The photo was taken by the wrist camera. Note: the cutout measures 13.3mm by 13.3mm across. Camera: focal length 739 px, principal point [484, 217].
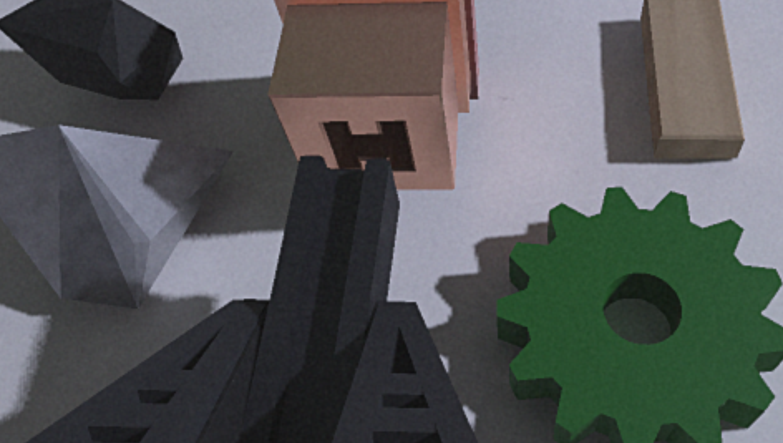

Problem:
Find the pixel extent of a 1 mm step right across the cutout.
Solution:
6.0

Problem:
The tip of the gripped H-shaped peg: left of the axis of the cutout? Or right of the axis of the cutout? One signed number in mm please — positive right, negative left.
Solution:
-1.9

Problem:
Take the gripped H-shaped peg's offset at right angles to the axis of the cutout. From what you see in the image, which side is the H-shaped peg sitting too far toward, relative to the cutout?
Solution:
The left

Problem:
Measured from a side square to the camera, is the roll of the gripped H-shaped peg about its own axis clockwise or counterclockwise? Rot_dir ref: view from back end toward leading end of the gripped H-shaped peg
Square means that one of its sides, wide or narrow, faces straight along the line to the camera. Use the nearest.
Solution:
Counterclockwise

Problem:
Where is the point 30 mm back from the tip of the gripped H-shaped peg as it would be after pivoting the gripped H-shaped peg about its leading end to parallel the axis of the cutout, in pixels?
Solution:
[327, 372]

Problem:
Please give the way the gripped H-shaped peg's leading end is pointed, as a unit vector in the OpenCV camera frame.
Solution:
[0.07, -0.89, 0.46]

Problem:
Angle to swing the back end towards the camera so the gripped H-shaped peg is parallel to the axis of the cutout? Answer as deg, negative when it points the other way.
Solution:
+4.2

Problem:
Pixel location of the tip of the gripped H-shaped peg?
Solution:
[353, 176]

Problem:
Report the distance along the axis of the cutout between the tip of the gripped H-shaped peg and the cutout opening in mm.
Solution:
12.9 mm

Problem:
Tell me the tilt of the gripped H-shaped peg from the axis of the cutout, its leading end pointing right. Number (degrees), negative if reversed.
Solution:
+2.0

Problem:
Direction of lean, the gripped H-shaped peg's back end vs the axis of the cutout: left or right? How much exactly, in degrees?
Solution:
Left, 2.0 degrees

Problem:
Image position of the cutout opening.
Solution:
[369, 147]

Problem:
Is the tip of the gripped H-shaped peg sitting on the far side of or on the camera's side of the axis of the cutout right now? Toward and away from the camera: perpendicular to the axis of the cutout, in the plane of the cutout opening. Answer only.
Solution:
Camera's side

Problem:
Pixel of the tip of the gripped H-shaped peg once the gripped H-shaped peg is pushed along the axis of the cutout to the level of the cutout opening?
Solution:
[362, 108]

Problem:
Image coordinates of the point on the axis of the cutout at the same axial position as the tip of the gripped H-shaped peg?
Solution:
[361, 212]

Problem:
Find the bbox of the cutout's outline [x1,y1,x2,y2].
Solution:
[323, 122, 412, 170]
